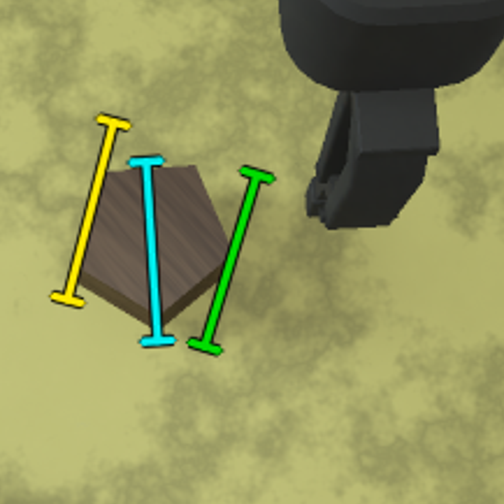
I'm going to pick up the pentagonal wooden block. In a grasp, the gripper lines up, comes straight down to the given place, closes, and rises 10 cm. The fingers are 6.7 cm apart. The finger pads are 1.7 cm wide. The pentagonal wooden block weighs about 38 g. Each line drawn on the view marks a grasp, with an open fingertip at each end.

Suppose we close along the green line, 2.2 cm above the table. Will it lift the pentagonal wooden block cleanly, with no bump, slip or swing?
No.
